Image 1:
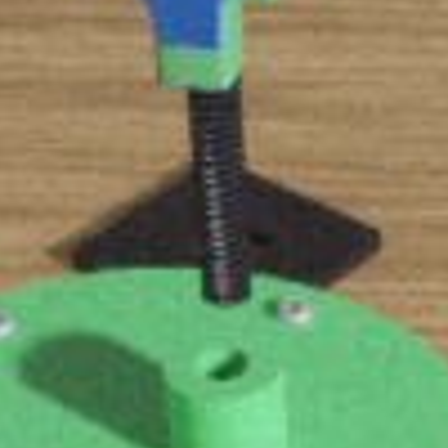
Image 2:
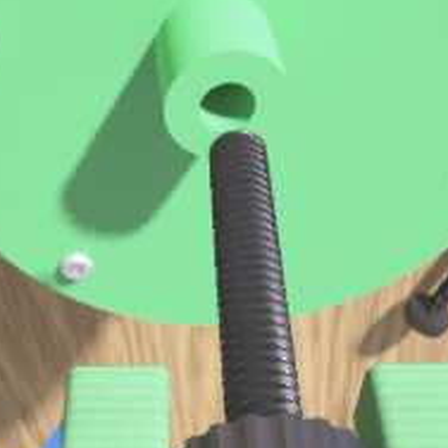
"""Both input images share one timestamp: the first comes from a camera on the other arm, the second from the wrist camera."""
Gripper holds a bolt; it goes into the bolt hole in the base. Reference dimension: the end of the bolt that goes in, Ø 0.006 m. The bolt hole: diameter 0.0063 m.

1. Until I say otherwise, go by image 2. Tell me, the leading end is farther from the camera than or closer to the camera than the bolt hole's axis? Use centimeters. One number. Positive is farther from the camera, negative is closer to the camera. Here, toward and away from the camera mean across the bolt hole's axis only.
-0.12
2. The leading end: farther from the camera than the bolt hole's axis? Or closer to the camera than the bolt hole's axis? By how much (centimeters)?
0.12 cm closer
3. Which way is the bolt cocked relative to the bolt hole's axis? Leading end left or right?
Right
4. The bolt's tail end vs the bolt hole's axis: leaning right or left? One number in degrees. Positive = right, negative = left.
-5
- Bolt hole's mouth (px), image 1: (222, 363)
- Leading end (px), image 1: (227, 295)
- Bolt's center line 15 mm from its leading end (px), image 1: (218, 171)
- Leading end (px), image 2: (237, 151)
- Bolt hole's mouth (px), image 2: (227, 107)
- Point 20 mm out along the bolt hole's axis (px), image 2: (256, 233)
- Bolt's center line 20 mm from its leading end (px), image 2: (251, 298)
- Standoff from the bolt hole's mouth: 0.92 cm
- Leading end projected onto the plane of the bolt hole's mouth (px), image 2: (225, 98)
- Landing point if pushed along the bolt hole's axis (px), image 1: (232, 362)
